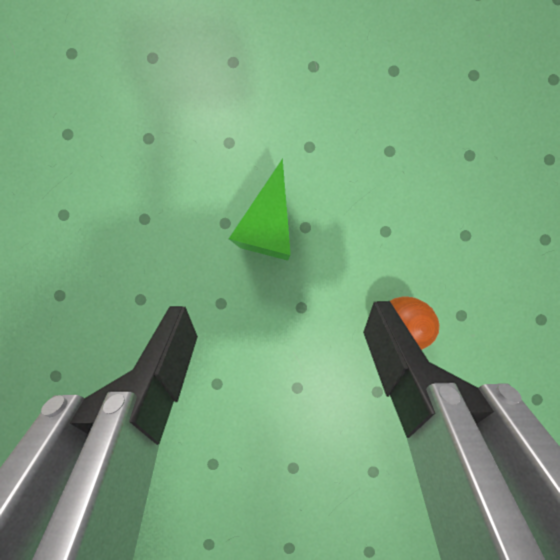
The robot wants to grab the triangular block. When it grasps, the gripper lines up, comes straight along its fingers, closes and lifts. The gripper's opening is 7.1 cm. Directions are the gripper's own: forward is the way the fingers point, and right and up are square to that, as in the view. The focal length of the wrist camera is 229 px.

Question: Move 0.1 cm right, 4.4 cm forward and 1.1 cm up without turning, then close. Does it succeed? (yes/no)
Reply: no

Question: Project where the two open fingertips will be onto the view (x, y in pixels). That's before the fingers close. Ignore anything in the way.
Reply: (212, 242) and (348, 239)
